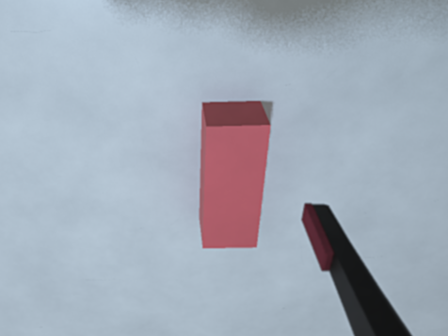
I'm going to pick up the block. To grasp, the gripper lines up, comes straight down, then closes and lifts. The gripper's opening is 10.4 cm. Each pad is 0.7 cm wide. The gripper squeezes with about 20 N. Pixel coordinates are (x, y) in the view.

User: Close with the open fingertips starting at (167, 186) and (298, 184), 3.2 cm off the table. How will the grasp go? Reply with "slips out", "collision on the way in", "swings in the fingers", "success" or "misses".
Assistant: success
